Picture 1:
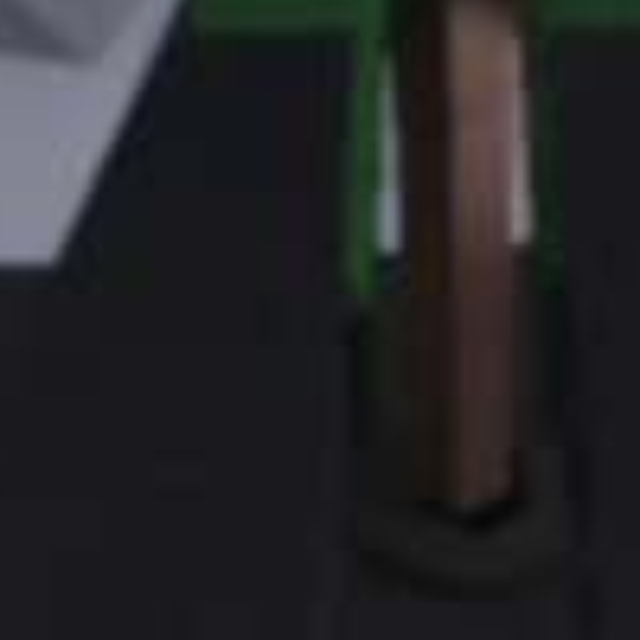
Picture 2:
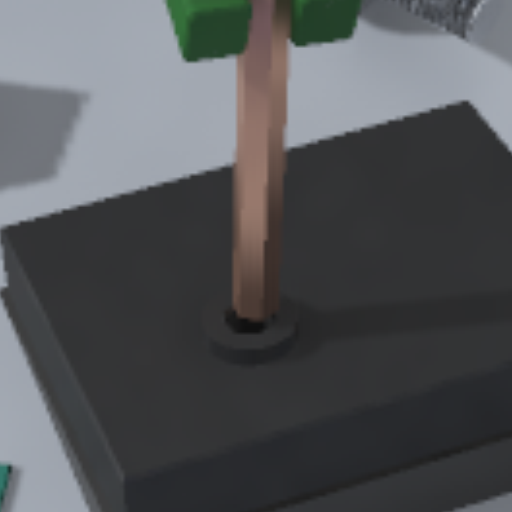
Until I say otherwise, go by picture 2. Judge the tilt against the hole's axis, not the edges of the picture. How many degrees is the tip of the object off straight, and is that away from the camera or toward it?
3°, toward the camera
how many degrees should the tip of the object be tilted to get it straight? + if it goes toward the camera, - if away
-3°
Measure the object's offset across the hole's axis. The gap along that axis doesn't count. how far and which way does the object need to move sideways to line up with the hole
0.9 mm left
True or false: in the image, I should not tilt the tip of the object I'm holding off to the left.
True
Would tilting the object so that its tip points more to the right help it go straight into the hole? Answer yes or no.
yes
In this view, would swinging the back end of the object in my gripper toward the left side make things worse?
No
